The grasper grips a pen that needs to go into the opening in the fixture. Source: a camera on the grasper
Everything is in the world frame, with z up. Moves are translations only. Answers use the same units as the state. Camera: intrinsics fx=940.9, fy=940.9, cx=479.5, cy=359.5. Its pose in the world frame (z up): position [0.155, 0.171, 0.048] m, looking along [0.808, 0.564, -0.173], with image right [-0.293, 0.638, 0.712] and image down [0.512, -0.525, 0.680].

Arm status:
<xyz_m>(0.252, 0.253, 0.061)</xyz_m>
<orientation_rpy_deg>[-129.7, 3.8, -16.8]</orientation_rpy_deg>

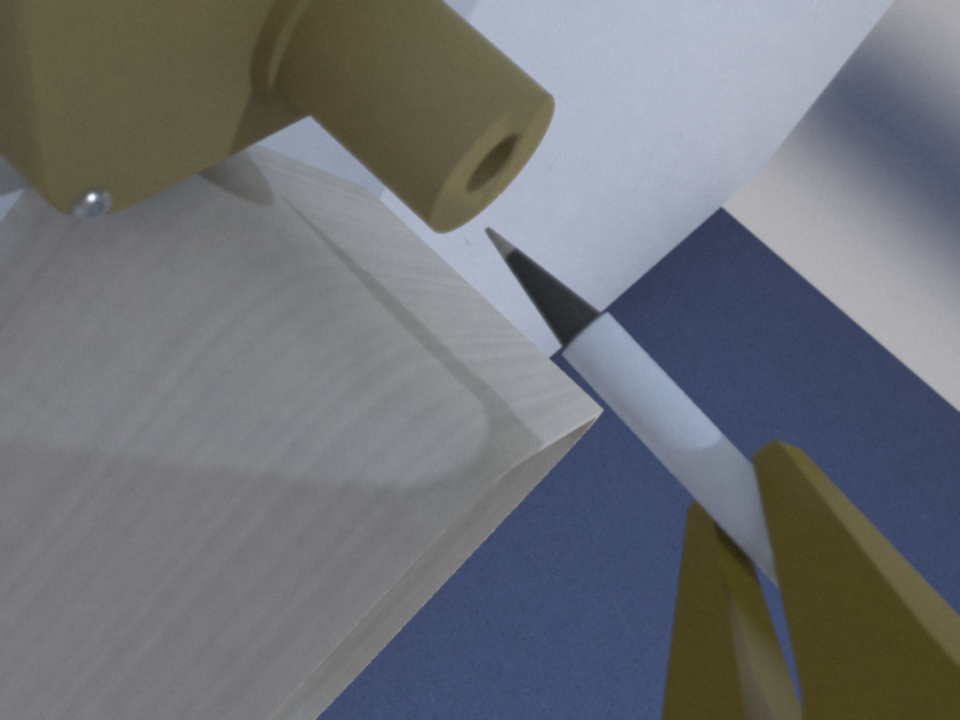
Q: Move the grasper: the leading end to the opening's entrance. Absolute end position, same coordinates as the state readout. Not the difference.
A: (0.241, 0.251, 0.059)

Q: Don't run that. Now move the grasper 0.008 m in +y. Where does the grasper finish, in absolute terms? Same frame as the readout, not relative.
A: (0.252, 0.261, 0.061)
